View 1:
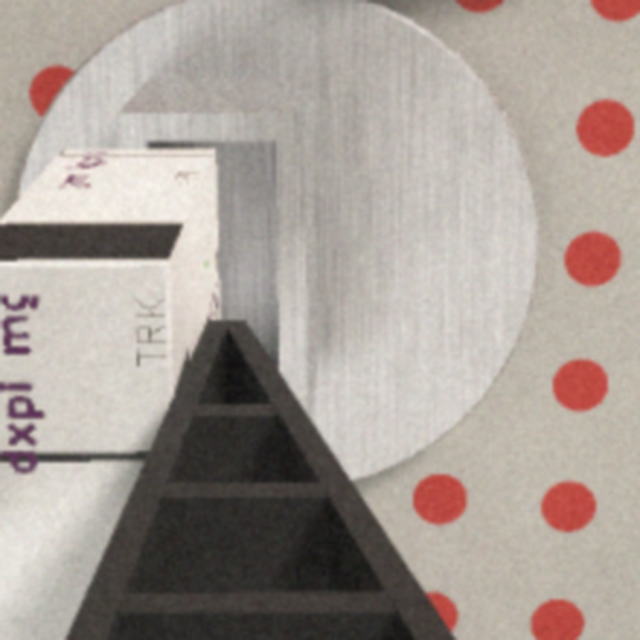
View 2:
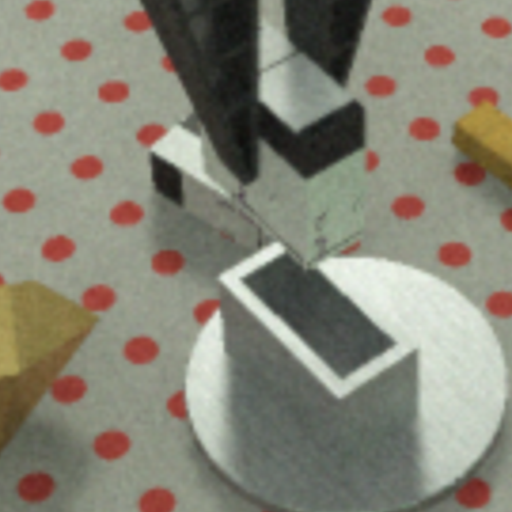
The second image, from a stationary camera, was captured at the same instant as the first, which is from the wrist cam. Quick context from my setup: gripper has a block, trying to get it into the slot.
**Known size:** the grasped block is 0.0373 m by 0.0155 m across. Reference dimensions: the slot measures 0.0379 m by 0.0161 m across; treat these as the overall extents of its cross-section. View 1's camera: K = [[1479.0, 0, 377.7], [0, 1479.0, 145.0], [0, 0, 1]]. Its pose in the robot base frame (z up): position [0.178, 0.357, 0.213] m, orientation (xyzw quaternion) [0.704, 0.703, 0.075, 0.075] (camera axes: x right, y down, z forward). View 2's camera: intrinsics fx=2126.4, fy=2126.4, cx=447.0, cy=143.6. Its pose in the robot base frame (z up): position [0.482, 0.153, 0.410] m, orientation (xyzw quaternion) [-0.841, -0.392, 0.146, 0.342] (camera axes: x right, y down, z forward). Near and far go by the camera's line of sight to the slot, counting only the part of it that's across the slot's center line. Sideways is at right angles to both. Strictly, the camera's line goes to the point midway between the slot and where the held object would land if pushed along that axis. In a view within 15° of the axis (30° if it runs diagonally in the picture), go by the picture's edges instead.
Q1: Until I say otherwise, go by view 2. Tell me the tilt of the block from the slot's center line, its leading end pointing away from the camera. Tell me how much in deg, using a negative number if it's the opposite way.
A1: -0.4

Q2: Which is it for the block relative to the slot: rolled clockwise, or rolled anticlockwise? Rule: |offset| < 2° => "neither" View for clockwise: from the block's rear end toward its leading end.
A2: neither

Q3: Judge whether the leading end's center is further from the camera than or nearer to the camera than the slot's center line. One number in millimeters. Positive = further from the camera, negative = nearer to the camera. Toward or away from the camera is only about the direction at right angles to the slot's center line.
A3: 3

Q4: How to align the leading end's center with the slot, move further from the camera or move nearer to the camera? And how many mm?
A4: 3 mm nearer

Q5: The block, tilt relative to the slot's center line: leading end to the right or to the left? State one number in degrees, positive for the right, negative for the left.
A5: -0.8

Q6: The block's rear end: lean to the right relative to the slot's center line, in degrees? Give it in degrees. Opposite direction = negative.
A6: 0.8
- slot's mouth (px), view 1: [214, 286]
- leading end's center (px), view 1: [146, 322]
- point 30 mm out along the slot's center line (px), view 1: [185, 371]
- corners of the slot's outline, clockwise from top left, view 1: [146, 141], [275, 141], [280, 426], [156, 426]
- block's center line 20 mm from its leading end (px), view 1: [116, 395]
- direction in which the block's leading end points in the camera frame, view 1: [-0.02, -0.21, 0.98]
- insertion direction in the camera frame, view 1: [0.00, -0.21, 0.98]
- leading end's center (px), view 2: [282, 204]
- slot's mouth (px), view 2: [317, 311]
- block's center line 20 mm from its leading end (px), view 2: [281, 140]
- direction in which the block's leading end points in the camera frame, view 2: [-0.04, 0.70, 0.72]
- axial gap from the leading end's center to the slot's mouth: 33 mm
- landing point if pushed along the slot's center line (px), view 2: [287, 301]
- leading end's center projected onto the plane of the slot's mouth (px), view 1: [186, 236]
